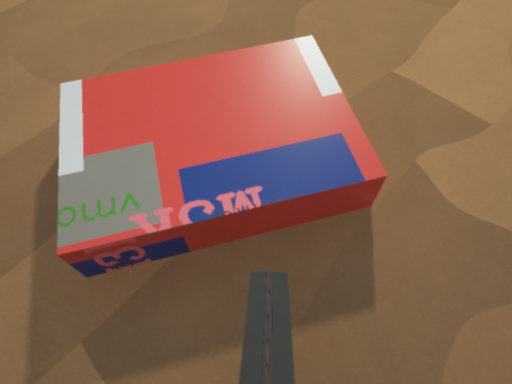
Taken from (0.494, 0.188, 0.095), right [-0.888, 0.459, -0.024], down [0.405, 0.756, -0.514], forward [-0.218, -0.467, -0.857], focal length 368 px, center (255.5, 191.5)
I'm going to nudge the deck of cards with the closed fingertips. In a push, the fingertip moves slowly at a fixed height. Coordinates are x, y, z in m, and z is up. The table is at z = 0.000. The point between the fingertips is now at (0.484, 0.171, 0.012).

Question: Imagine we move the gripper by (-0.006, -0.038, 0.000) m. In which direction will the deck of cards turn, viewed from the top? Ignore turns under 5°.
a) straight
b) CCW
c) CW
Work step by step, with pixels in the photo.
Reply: The push goes from (268, 305) to (220, 170).
In the photo, it goes mostly up.
The center of mass is at (211, 143). Projected to the push's height, it's at (210, 135).
The push's line passes through the center of mass.
Pushing up, through the center of mass, slides it with almost no turn.
Answer: a
